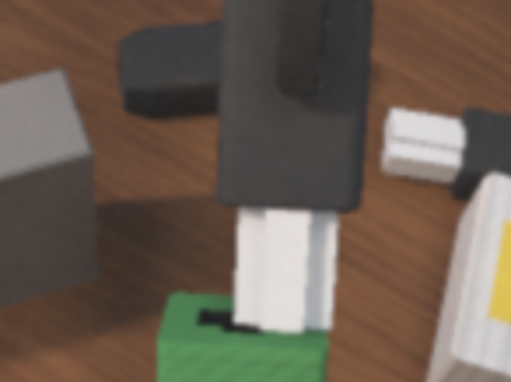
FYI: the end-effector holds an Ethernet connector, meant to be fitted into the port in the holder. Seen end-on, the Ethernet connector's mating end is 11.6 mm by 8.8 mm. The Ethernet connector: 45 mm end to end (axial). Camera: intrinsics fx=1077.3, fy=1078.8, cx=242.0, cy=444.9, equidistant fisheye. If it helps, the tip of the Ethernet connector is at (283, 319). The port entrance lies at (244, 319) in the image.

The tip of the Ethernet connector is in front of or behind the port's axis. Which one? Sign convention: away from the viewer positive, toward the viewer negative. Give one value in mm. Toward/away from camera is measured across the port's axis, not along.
0
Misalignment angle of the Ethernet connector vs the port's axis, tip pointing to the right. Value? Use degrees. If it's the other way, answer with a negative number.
0.9
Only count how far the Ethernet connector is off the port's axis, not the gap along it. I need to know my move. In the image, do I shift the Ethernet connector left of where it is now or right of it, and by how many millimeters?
Left of it, 5 mm
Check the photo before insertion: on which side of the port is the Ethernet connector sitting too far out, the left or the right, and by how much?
The right, 5 mm
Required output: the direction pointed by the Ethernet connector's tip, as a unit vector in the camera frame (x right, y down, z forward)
[-0.04, 0.92, 0.39]
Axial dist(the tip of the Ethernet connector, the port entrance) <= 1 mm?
yes
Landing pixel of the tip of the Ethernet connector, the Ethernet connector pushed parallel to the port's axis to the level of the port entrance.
(283, 322)
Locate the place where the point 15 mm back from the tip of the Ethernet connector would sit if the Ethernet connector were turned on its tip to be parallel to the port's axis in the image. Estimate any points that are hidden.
(291, 201)
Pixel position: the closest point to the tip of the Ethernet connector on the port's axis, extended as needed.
(244, 316)
